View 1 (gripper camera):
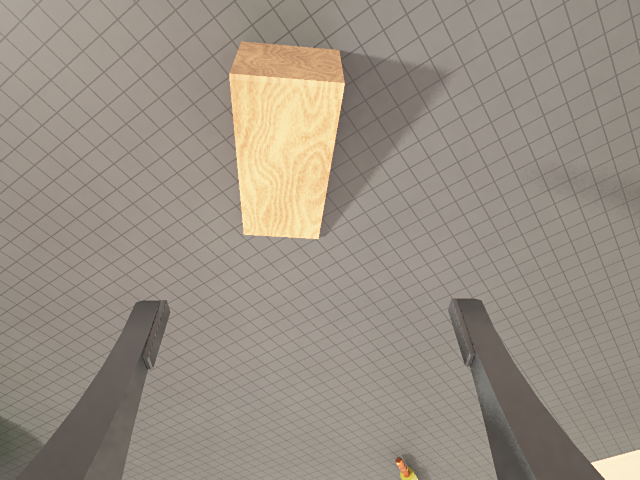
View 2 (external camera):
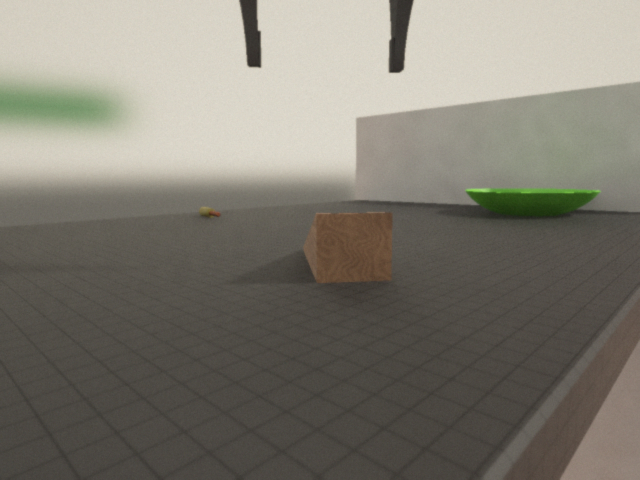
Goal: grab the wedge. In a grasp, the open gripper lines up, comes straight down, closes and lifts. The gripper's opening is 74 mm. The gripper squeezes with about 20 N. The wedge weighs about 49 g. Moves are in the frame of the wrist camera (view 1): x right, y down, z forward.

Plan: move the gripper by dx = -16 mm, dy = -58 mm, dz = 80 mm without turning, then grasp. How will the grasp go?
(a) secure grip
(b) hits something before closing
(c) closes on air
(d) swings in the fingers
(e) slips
a

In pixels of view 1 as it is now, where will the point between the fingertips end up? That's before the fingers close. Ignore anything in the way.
(277, 145)

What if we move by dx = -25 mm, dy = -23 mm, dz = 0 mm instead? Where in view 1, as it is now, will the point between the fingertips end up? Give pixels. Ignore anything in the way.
(214, 215)

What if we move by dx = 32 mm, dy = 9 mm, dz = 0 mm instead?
(430, 338)

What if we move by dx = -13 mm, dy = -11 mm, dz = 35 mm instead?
(273, 258)

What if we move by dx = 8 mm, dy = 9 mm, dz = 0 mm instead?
(340, 339)
